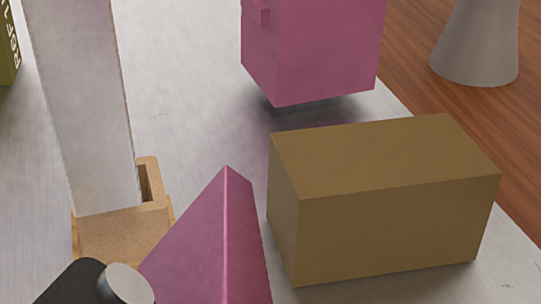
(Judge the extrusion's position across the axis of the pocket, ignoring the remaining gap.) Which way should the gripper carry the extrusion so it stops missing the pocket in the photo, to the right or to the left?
It should carry it to the right.
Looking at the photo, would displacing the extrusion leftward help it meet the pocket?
No
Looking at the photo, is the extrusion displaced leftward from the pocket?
Yes
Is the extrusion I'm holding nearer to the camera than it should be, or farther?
It's nearer than it should be.
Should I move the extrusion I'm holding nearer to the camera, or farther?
I should move it farther.
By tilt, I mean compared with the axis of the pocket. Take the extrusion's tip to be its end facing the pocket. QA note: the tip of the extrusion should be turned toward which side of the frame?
Left
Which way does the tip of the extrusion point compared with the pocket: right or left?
Right
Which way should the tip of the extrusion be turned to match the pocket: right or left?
Left
